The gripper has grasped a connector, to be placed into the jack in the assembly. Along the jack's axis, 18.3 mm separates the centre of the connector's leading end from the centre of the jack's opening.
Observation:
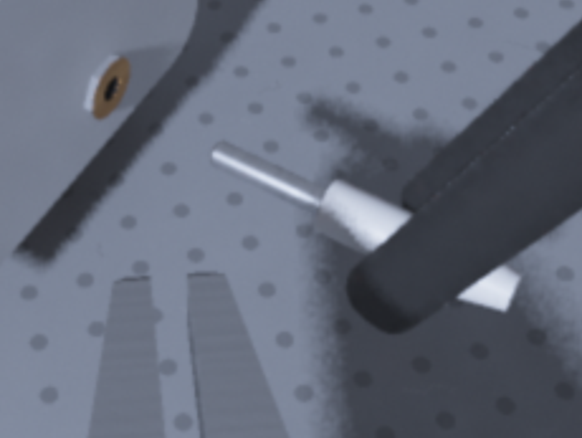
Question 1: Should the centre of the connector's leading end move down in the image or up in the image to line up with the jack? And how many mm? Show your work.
Leading end at (214, 151), jack at (111, 88)
Gap along the axis ≈ 18.3 mm
Pushed straight in, it lands at (108, 101)
Its miss has a component of 12.9 px down in the image
Scale that way ≈ 6.74 px/mm
Offset = 12.9 / 6.74 = 1.9 mm
Final answer: up, 1.9 mm
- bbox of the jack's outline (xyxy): [103, 75, 119, 101]
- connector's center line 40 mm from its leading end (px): (480, 277)
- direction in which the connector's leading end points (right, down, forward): [-0.83, -0.37, 0.42]
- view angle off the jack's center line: 65°
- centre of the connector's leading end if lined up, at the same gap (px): (217, 138)
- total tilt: 0°
